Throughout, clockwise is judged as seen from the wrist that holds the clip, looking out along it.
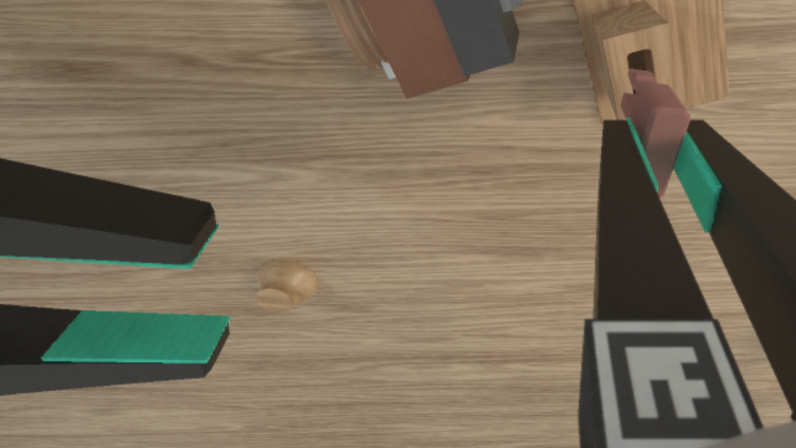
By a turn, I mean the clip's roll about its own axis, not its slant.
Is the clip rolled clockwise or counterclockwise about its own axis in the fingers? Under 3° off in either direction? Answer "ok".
Clockwise

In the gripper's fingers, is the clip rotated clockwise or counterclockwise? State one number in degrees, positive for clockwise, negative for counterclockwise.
8.3
